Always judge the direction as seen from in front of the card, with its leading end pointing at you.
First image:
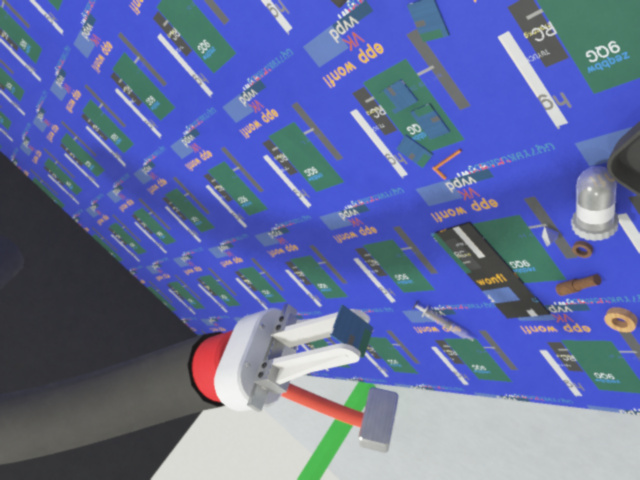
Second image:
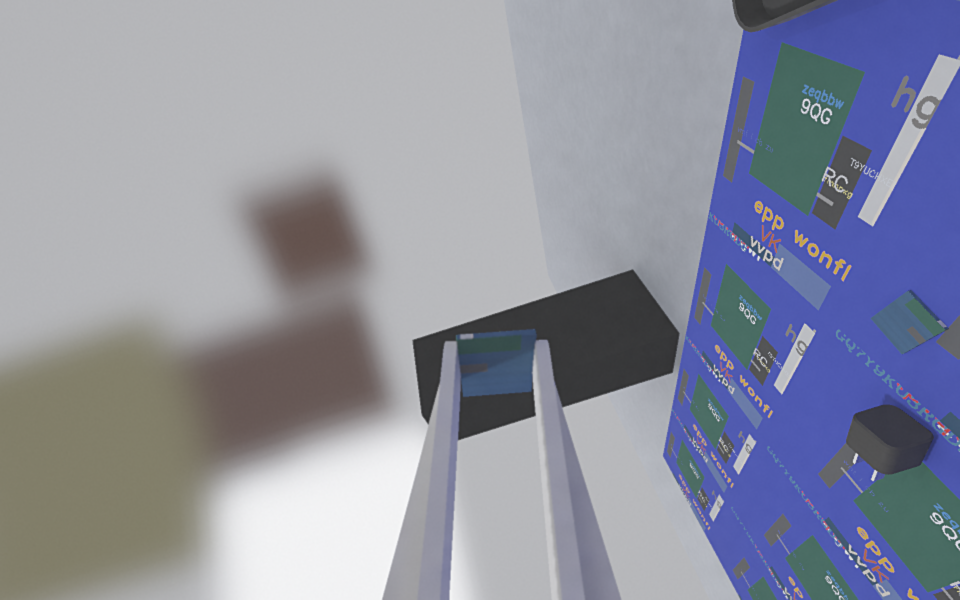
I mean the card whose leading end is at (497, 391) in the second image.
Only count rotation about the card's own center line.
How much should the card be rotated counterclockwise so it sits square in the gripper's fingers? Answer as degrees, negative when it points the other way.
4
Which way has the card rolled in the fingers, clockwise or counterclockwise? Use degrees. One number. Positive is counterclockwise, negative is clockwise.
-4
